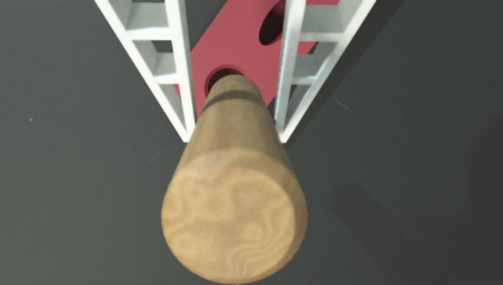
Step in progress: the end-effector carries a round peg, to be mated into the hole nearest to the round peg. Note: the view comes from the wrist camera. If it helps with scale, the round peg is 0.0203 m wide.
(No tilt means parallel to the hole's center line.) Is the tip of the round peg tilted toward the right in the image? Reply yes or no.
yes
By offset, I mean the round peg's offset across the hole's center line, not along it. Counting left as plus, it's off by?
1.0 mm
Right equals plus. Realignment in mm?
1.0 mm
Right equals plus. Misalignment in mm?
-1.0 mm
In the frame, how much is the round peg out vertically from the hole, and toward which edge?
3.8 mm, toward the top edge
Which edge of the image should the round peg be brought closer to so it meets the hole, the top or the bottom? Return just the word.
bottom
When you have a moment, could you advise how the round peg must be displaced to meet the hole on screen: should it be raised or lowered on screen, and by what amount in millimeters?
Lowered, 3.8 mm
